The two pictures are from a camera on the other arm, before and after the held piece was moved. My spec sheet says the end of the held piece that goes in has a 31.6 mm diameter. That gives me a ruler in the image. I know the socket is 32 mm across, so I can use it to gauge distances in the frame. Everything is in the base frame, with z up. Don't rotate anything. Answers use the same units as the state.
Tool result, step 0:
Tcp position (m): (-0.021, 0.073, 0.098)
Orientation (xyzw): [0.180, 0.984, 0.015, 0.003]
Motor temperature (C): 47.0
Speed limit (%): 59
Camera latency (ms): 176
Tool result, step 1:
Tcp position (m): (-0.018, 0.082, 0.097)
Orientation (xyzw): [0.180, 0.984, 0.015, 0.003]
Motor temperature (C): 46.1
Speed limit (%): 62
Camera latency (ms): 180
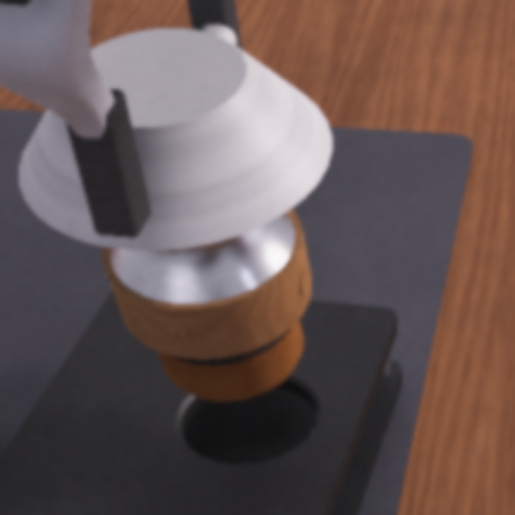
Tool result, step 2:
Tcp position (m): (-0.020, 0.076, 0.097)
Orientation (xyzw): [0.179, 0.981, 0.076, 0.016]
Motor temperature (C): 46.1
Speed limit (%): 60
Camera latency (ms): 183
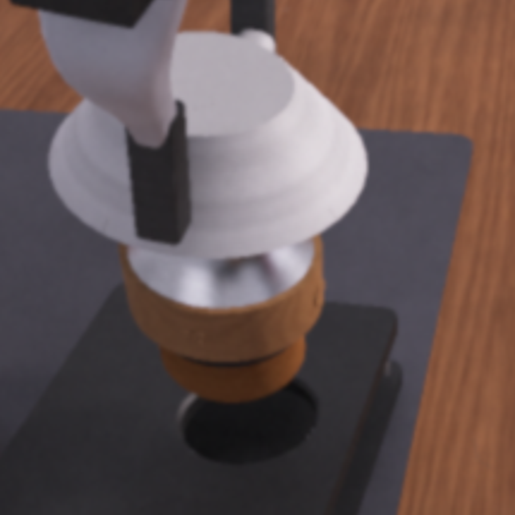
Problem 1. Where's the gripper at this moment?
(-0.020, 0.076, 0.097)
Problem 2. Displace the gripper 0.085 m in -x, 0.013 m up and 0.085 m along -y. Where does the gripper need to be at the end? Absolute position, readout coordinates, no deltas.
(-0.105, -0.009, 0.110)
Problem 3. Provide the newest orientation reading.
[0.179, 0.981, 0.076, 0.016]
